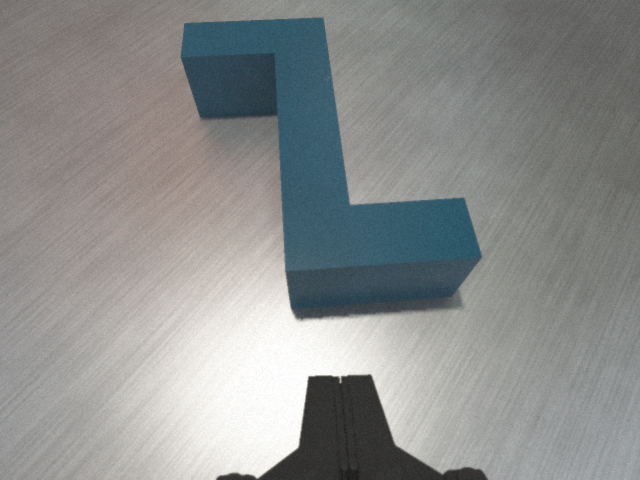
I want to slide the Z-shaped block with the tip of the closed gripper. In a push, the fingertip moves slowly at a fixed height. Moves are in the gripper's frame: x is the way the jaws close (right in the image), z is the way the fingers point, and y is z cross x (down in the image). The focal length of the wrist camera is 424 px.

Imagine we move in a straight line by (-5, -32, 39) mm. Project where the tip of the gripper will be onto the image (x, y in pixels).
(318, 224)

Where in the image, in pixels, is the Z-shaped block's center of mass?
(308, 150)

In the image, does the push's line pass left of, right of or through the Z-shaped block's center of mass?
Through it

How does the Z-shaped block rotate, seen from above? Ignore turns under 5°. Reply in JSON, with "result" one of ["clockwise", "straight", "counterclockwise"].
{"result": "straight"}

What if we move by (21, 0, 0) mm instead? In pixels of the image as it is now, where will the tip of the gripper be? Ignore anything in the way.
(419, 390)

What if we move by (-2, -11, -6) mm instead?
(332, 372)
